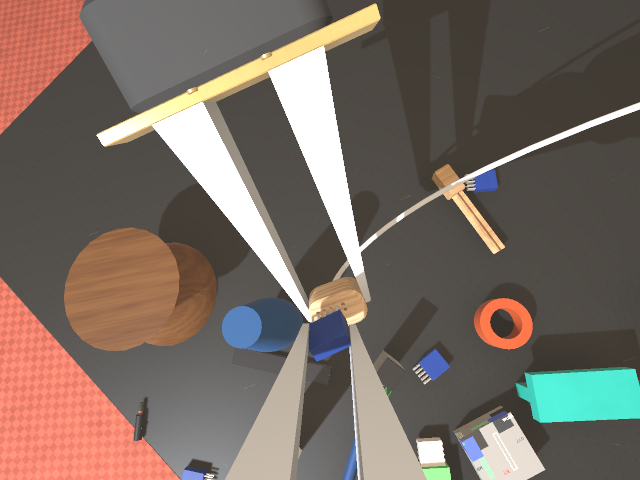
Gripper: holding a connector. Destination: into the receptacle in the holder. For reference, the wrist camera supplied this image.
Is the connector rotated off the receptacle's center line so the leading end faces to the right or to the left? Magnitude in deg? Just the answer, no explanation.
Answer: 3° left
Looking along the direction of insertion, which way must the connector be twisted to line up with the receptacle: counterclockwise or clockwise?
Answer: clockwise
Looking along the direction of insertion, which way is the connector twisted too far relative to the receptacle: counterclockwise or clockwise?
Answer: counterclockwise
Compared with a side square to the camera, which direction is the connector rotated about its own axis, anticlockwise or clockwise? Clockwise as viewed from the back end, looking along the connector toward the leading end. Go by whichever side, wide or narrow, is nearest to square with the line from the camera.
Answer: Anticlockwise
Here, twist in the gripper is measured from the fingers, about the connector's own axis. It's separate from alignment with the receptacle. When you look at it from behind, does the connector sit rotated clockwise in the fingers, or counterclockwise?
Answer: counterclockwise
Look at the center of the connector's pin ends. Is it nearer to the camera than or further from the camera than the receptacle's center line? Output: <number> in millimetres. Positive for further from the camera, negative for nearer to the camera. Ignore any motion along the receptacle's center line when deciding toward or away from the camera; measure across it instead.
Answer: 1.1
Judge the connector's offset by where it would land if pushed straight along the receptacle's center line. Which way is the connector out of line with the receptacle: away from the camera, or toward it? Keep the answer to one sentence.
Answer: It is out of line away from the camera.
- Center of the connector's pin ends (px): [325, 314]
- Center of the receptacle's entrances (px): [331, 311]
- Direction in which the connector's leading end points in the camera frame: [-0.07, -0.39, 0.92]
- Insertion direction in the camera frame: [-0.01, -0.36, 0.93]
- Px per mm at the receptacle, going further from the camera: 1.6
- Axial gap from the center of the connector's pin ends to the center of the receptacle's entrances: 0.5 mm
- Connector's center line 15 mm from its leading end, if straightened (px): [326, 331]
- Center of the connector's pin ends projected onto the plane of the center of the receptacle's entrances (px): [325, 313]
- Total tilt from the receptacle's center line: 4°
